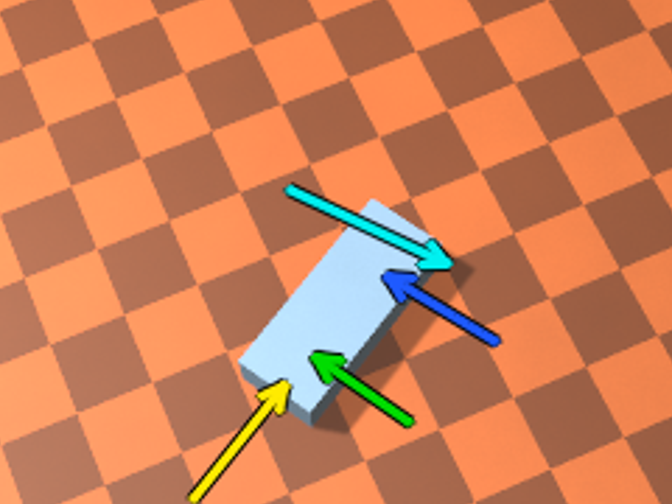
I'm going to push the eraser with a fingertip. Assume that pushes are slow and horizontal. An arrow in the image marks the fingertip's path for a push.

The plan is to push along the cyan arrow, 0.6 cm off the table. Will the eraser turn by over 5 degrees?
Yes.
